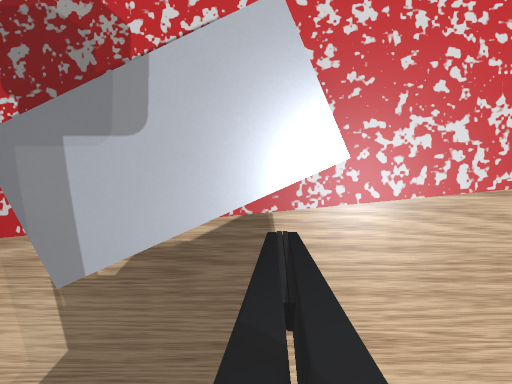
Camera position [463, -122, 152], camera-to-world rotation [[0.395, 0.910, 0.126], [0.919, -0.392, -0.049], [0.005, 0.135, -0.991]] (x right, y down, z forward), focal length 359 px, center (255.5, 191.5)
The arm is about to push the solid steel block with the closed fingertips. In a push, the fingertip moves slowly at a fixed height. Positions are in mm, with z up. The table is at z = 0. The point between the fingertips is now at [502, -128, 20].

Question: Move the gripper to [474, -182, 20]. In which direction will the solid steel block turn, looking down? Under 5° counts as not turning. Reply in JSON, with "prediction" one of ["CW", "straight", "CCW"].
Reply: {"prediction": "CW"}

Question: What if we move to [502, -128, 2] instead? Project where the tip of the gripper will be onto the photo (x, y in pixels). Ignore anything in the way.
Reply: [278, 233]

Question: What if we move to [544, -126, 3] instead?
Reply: [319, 319]
